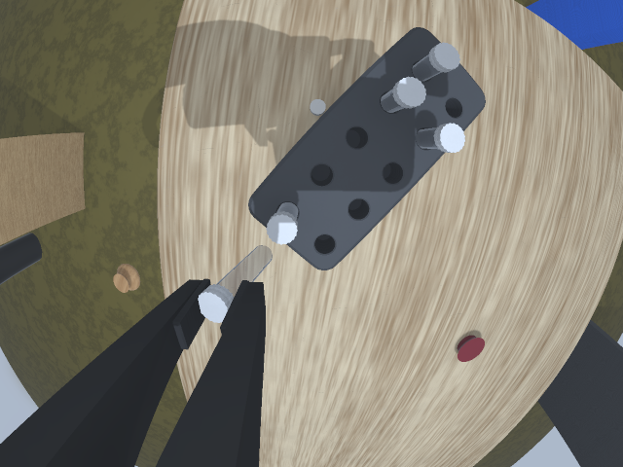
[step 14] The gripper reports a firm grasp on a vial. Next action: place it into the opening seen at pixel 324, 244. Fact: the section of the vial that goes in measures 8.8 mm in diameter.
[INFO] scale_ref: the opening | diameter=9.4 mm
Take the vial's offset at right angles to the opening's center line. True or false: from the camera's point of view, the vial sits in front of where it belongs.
False

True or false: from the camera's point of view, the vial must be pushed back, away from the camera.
False

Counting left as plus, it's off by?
26.1 mm

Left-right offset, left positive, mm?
26.1 mm

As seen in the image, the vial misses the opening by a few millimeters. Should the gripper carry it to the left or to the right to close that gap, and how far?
To the right, 26.1 mm

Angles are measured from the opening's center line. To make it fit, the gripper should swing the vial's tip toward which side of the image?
Left

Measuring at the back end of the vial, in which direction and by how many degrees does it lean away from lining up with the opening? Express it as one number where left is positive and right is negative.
+11°

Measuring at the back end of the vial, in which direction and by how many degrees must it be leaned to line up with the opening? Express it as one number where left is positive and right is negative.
-11°
